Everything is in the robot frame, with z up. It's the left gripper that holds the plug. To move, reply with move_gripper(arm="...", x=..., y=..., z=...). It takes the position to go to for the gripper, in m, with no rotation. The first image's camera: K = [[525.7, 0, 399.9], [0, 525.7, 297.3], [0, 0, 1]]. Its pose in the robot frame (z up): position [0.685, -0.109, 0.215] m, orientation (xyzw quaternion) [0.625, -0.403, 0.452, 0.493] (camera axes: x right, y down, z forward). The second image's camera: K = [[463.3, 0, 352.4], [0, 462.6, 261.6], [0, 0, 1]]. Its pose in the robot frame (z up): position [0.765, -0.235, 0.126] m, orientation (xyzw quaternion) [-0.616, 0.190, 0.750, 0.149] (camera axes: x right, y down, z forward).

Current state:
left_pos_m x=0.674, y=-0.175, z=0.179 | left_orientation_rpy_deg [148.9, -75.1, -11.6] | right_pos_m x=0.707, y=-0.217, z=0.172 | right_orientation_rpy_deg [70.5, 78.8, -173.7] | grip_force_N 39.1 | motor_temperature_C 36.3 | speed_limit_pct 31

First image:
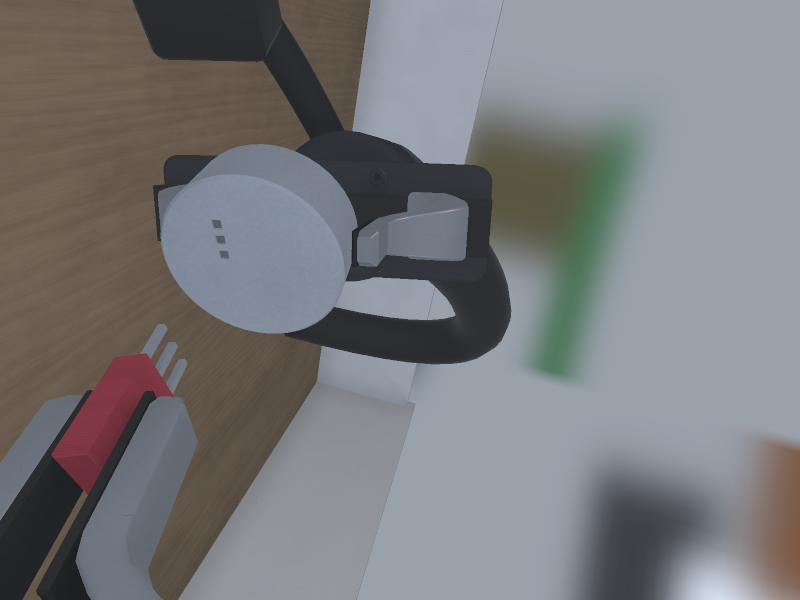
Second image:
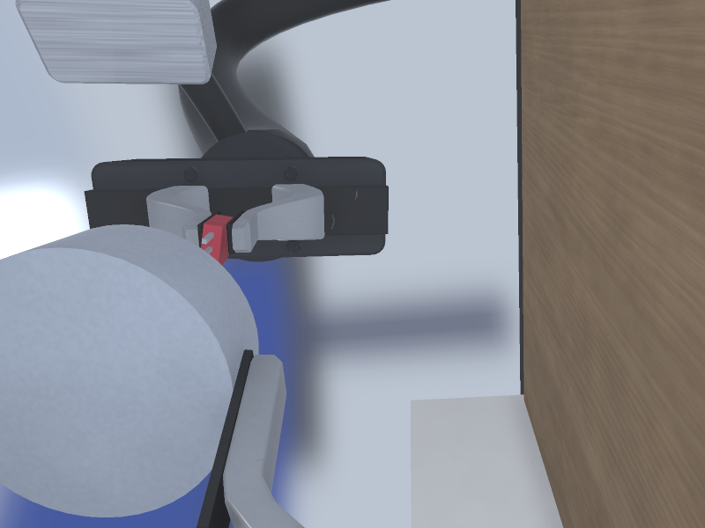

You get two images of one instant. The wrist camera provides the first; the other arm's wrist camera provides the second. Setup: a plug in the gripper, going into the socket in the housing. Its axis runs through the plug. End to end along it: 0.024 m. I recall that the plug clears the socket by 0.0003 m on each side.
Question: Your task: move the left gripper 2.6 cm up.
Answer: move_gripper(arm="left", x=0.674, y=-0.175, z=0.205)
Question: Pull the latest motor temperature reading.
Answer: 36.3 C
